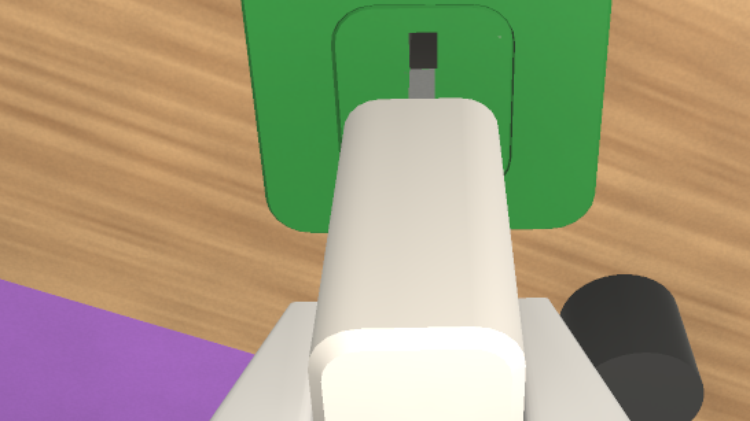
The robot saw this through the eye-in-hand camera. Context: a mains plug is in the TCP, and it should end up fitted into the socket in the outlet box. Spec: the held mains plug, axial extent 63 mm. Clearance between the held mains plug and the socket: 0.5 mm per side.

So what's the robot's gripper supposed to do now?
It's lined up and straight, so push it straight in.
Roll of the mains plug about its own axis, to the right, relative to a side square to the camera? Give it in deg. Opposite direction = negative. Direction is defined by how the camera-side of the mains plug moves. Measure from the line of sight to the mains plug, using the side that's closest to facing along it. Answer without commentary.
-1.7
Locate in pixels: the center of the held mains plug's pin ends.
(423, 140)
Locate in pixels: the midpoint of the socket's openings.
(424, 104)
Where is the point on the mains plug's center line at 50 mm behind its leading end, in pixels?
(420, 369)
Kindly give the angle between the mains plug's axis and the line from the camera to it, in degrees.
33.9°
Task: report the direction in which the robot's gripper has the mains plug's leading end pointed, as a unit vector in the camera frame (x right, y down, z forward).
[-0.03, -0.48, 0.88]
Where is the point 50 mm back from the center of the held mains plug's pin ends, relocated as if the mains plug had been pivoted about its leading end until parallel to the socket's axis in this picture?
(420, 369)
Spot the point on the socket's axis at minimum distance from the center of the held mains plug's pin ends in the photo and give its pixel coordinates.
(423, 140)
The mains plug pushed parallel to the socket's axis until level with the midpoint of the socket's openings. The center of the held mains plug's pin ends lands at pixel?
(424, 104)
